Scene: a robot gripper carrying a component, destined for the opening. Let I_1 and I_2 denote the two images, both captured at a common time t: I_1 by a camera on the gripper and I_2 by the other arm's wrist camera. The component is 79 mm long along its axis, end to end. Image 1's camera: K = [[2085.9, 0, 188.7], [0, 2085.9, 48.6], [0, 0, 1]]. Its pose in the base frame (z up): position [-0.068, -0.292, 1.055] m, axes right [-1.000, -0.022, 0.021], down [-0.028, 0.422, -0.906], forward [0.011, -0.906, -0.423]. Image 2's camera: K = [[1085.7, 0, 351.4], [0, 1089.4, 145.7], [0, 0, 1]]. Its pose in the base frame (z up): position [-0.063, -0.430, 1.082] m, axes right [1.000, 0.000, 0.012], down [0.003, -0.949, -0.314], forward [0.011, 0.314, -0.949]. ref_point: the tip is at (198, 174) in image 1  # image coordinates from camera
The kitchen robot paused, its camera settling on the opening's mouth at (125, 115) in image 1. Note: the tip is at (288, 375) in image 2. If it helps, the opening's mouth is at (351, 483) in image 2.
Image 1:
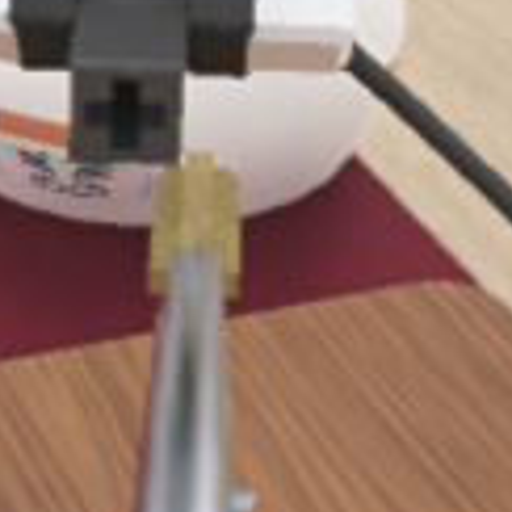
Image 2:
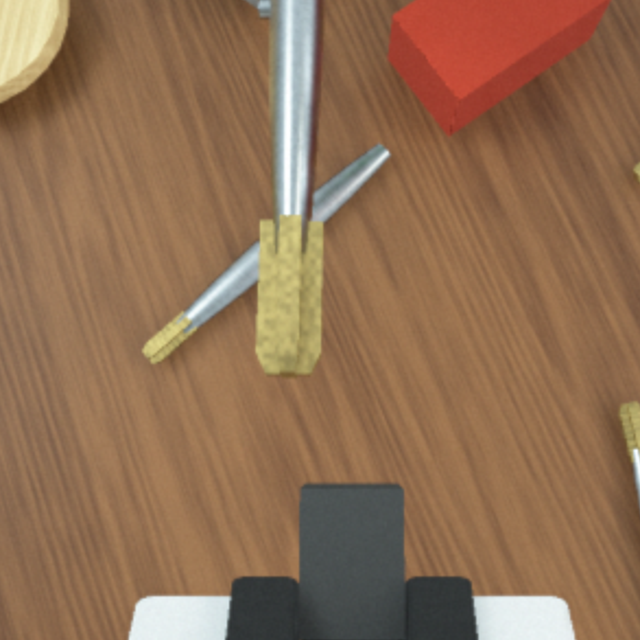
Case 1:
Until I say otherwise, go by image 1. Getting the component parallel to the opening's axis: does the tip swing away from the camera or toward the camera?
Away

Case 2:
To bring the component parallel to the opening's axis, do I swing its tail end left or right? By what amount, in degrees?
0 degrees
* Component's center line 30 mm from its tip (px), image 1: (185, 443)
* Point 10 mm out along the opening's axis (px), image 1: (118, 178)
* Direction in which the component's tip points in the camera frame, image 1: [0.03, -0.45, 0.89]
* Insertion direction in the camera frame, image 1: [0.02, -0.40, 0.92]
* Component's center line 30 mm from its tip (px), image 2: (296, 59)
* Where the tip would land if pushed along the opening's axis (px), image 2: (286, 483)
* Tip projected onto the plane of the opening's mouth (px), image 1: (200, 118)

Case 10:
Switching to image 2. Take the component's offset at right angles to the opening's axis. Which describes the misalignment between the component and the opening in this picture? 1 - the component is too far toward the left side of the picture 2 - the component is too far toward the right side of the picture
1

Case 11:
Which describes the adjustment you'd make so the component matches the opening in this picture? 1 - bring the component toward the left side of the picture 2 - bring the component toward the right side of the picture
2
